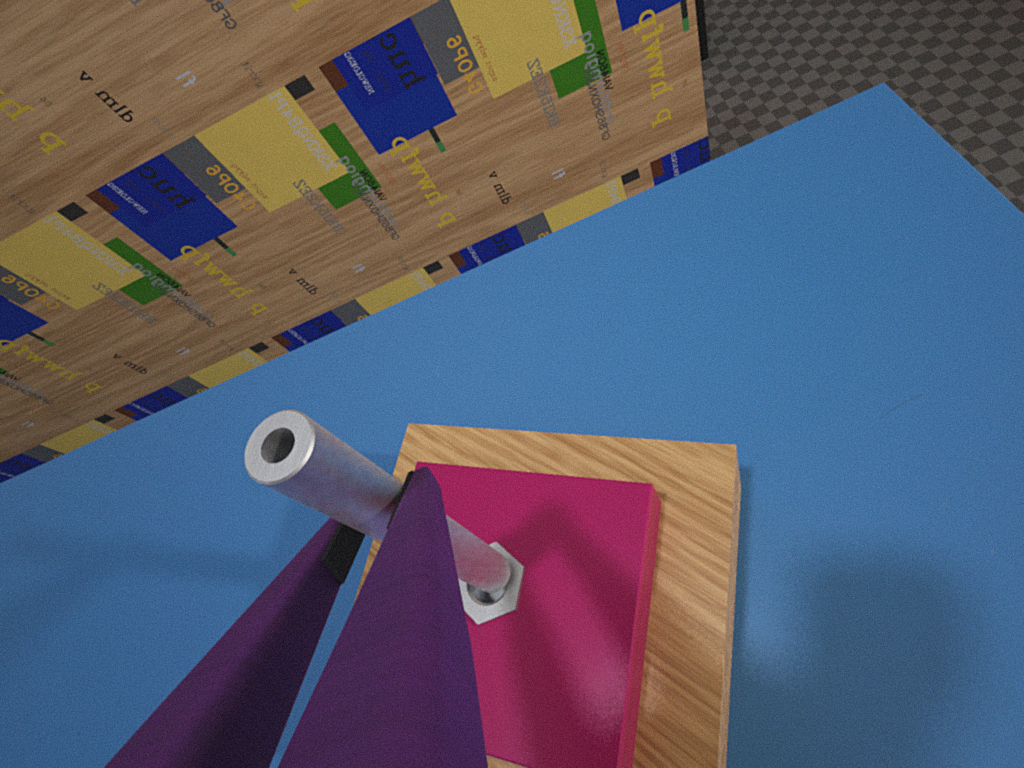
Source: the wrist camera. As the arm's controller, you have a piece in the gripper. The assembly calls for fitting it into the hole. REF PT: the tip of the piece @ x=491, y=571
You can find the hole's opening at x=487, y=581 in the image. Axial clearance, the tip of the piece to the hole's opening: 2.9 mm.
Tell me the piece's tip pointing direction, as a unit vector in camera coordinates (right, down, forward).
[0.27, 0.45, 0.85]
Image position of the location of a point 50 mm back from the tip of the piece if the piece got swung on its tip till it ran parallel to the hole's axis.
x=416, y=532
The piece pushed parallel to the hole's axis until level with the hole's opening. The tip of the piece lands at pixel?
x=495, y=573
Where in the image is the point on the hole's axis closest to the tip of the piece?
x=483, y=580
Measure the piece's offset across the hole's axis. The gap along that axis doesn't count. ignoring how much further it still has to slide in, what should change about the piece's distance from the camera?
make it farther
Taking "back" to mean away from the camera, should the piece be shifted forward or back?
back
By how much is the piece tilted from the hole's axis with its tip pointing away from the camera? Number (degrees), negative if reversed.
4.9
